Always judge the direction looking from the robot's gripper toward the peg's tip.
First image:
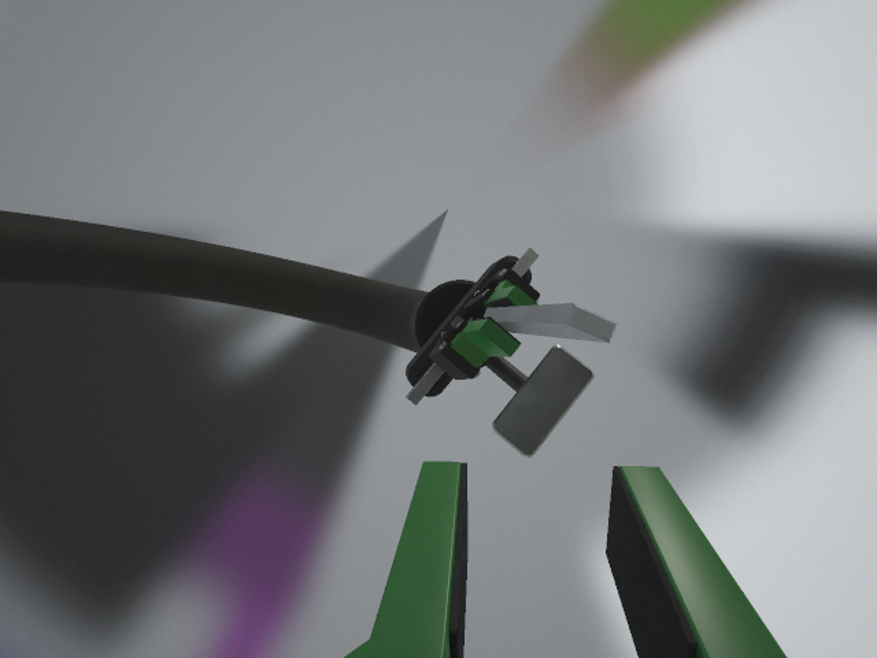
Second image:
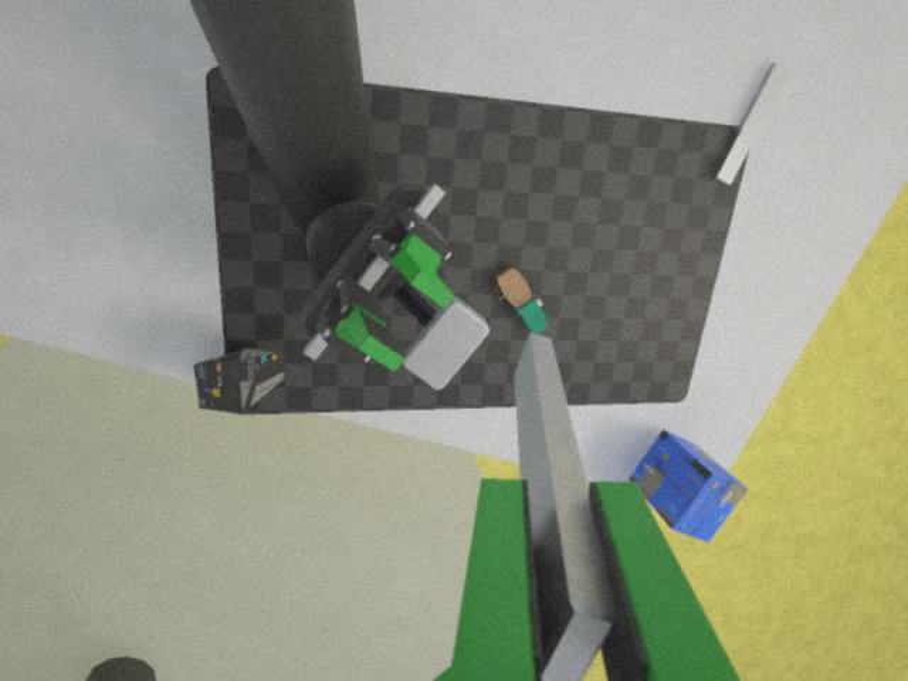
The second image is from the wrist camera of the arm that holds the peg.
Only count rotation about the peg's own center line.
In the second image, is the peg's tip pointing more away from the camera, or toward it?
Away

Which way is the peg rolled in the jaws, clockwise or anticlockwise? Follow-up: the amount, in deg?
Clockwise, 18.1°

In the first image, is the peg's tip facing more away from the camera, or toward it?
Toward

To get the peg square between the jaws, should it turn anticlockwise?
Yes
